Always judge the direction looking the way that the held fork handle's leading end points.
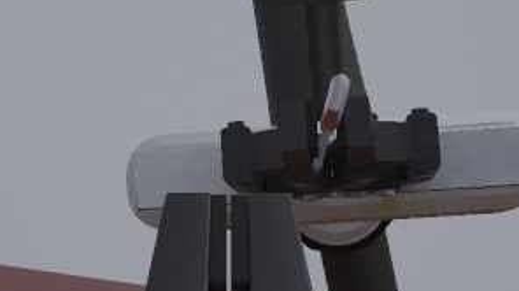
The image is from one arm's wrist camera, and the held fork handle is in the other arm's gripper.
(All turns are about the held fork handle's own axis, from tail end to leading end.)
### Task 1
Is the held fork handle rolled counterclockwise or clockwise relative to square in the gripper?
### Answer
counterclockwise
